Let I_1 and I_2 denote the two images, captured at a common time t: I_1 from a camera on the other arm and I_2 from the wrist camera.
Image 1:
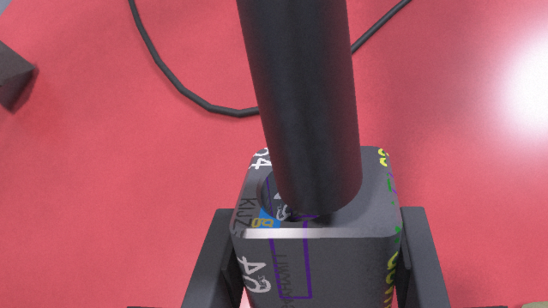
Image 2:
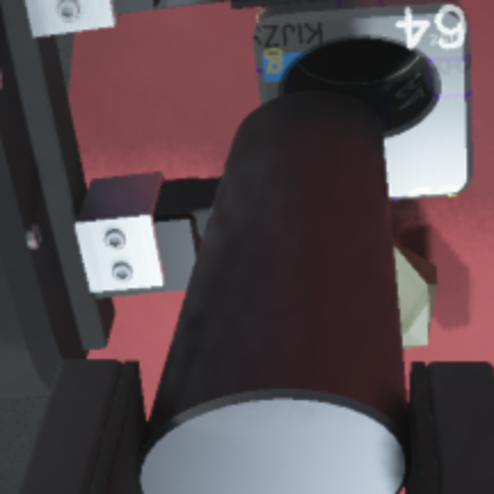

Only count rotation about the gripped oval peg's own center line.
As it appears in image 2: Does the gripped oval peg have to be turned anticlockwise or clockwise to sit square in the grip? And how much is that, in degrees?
Clockwise, 10 degrees

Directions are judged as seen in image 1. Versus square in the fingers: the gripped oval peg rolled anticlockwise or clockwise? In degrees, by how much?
Anticlockwise, 10 degrees

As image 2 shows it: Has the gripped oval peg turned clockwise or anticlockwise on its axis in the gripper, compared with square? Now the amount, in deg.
Anticlockwise, 10 degrees
